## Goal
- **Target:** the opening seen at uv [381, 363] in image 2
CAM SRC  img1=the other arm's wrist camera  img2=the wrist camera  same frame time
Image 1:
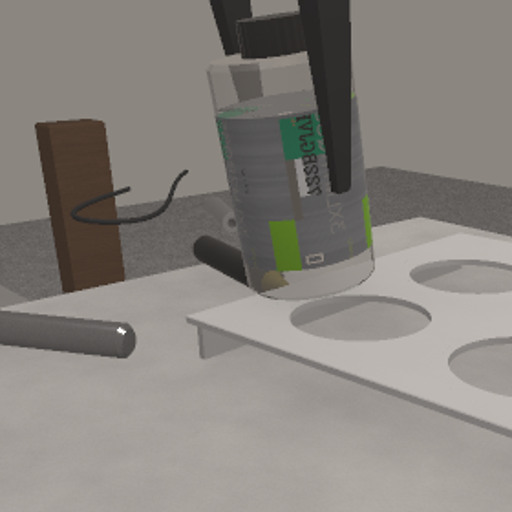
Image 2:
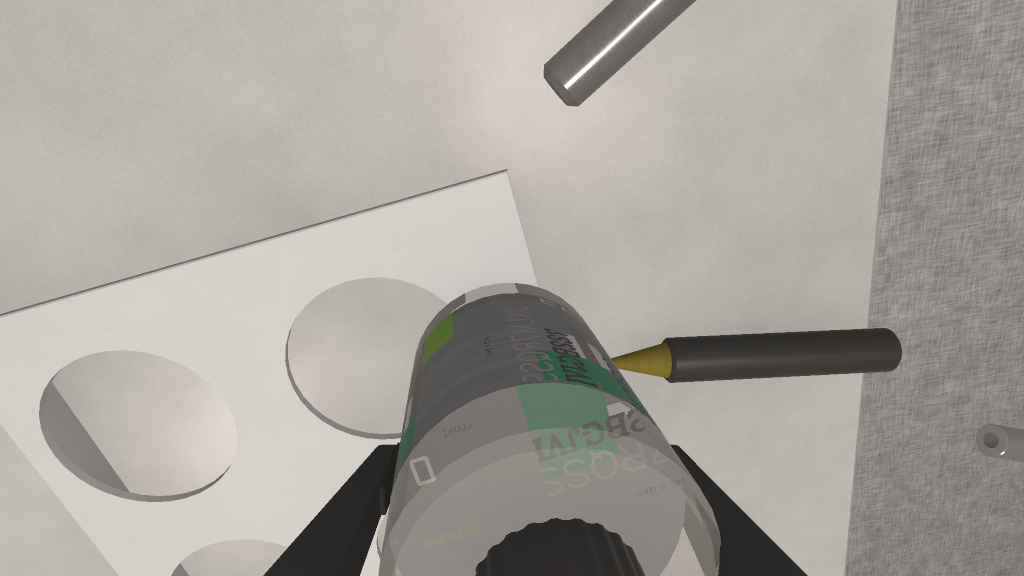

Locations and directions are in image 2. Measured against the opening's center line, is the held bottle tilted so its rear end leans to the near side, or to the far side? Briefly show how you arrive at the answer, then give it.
Leading end at (506, 369)
50 mm back along its center line: (527, 462)
If it were straight, that would be at (524, 490)
The difference has a component of 25.7 px to the near side
At about 3.75 px/mm, that's 25.7 / 3.75 = 6.9 mm
Its rear end leans asin(6.9 / 50) = 8° that way, so its leading end points to the far side
So: near side
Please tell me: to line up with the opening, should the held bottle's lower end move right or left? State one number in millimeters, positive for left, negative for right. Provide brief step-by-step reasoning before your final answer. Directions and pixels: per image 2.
Leading end at (506, 369), opening at (381, 363)
Gap along the axis ≈ 6.4 mm
Pushed straight in, it lands at (505, 358)
Its miss has a component of 123.2 px right
Scale that way ≈ 3.34 px/mm
Offset = 123.2 / 3.34 = 36.9 mm
So: 36.9
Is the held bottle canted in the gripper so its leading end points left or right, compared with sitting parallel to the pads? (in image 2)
left
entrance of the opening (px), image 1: (360, 316)
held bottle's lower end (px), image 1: (312, 277)
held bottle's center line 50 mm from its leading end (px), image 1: (293, 155)
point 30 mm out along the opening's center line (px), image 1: (360, 239)
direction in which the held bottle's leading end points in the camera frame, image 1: [0.12, 0.85, 0.51]
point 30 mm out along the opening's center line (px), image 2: (367, 424)
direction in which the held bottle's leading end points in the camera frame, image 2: [-0.10, -0.27, 0.96]
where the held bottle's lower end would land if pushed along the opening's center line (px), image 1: (312, 292)
